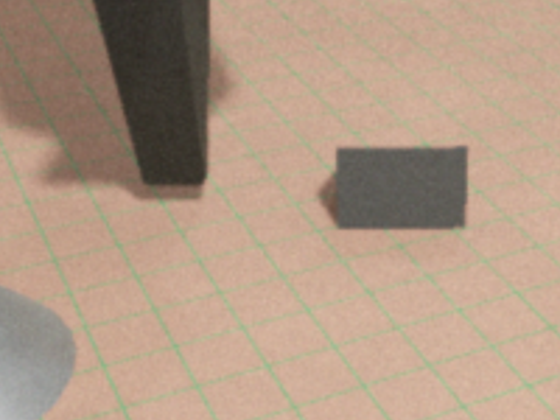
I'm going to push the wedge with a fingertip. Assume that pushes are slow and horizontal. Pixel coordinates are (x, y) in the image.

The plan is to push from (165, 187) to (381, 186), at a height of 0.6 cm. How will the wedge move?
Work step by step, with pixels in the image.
In the image, it goes mostly right.
The center of mass is at (401, 178). Projected to the push's height, it's at (401, 186).
The push's line passes through the center of mass.
Pushing right, through the center of mass, slides it with almost no turn.
Answer: It slides along with almost no turn.
